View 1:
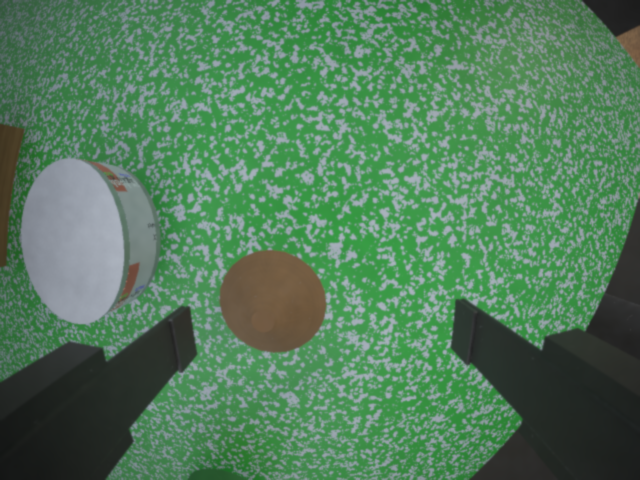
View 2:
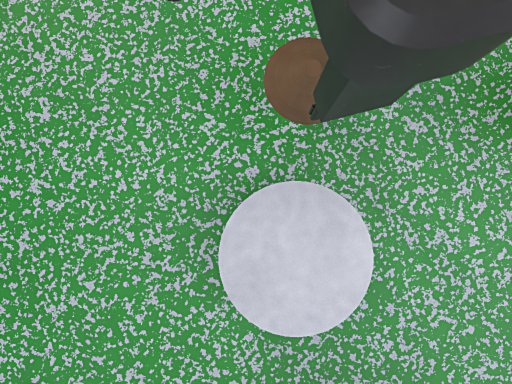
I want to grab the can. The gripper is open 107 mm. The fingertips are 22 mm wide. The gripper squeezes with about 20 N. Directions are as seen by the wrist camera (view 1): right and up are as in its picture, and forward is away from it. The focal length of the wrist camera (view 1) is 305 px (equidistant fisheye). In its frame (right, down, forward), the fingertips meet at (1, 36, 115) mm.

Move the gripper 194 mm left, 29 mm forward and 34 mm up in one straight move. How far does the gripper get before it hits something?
About 36 mm

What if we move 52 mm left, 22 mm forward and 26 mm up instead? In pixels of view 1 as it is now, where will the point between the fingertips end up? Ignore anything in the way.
(212, 262)

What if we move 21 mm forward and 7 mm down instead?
(323, 334)

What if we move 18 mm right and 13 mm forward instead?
(364, 323)
